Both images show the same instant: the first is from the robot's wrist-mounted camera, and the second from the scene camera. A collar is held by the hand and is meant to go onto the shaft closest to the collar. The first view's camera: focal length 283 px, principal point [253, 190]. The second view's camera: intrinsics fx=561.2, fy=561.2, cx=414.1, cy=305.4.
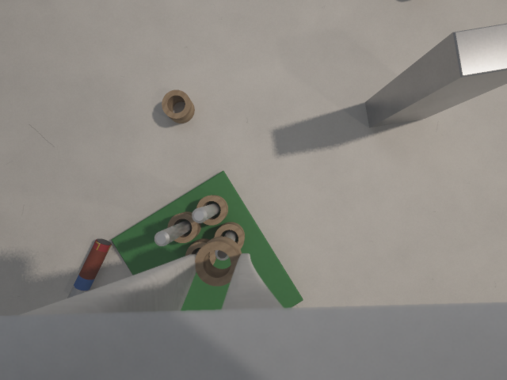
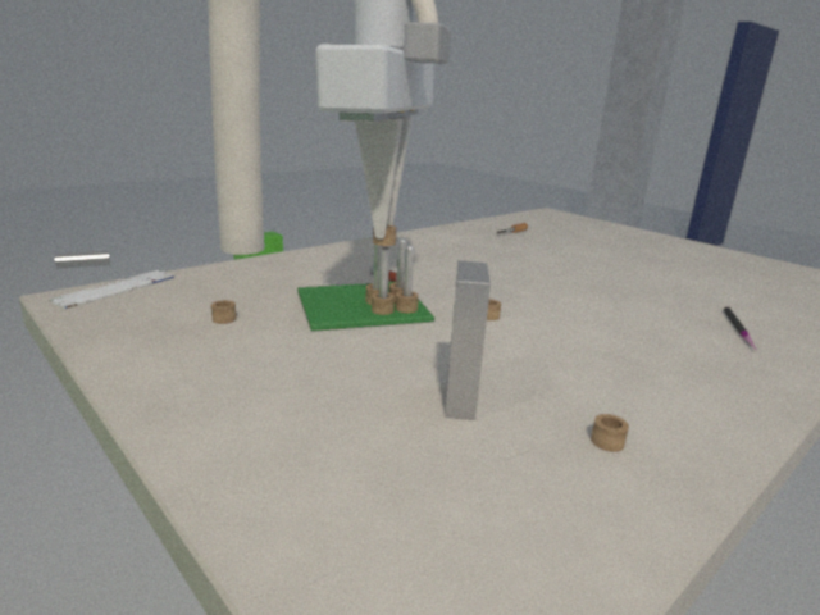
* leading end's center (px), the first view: [221, 256]
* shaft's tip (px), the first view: [222, 253]
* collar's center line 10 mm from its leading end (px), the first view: [218, 261]
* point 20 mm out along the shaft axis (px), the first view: [217, 263]
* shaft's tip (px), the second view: [385, 247]
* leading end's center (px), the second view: [384, 243]
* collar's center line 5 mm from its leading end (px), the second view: [384, 237]
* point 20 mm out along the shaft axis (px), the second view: [385, 223]
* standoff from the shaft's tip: 3.1 mm
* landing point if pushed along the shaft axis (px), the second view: [384, 247]
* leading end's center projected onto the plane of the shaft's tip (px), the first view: [222, 255]

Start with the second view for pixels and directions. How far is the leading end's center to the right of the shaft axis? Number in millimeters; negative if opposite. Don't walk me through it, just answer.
-0.7
